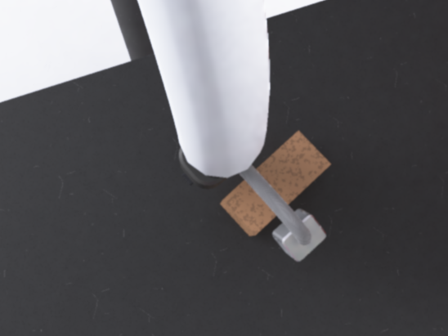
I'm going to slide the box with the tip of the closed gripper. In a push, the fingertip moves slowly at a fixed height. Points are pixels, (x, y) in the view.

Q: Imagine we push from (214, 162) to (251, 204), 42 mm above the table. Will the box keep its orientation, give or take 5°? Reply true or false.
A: false
